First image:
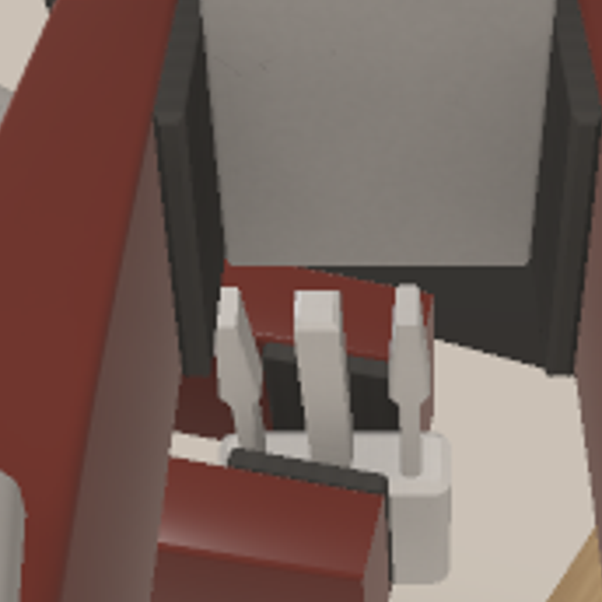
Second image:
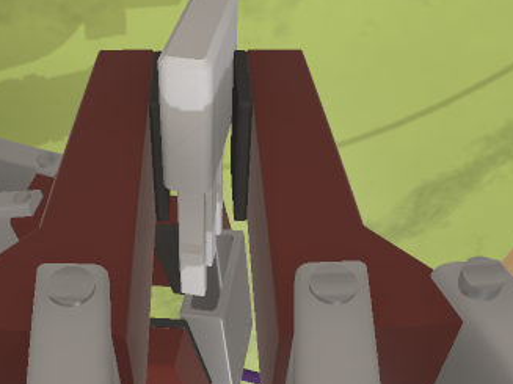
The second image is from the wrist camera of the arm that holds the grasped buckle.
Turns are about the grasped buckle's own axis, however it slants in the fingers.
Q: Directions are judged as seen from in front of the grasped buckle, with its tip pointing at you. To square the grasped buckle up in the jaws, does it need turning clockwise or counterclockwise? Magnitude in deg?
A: clockwise, 12°

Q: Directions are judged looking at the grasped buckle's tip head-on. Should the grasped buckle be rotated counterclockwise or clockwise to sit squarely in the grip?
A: clockwise

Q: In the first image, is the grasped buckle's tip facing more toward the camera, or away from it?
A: toward
